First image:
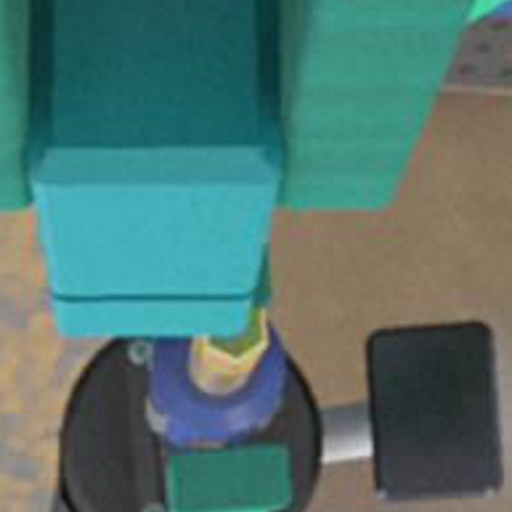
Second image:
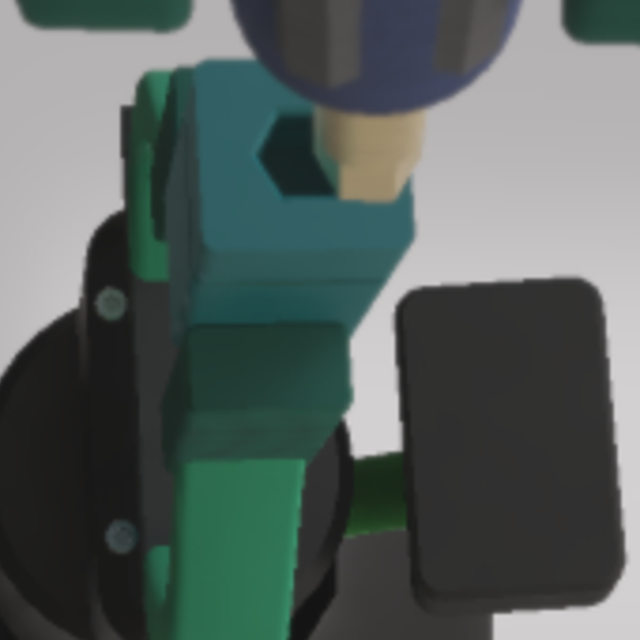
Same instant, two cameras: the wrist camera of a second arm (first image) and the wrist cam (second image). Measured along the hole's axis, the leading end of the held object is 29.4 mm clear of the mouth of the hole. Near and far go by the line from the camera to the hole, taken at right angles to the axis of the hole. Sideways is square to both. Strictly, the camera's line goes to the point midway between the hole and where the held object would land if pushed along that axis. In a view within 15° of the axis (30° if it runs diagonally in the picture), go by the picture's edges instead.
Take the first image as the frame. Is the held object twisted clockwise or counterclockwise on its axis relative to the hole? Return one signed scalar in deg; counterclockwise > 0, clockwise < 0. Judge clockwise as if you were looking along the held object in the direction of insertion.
-5

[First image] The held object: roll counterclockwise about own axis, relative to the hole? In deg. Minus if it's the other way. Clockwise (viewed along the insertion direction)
-5

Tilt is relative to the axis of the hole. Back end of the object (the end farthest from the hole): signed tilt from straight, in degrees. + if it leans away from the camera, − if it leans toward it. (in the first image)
8°

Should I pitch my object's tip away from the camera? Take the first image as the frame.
Yes.
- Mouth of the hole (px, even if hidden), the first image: (150, 236)
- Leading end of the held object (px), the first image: (234, 327)
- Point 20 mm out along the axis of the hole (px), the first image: (149, 298)
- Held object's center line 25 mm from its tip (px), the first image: (223, 354)
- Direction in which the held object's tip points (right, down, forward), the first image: [-0.02, -0.03, -1.00]
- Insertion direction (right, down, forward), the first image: [-0.02, -0.18, -0.98]
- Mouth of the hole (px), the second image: (305, 153)
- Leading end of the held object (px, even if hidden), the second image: (368, 158)
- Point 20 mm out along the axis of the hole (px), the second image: (335, 80)
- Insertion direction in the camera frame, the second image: [-0.17, 0.18, 0.97]
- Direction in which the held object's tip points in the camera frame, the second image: [-0.03, 0.17, 0.98]
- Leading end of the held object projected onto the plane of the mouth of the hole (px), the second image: (318, 256)
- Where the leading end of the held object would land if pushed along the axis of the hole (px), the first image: (252, 242)

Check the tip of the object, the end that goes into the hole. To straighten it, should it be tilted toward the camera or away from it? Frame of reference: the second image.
Toward the camera

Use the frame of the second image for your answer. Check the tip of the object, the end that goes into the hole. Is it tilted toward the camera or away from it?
Away from it
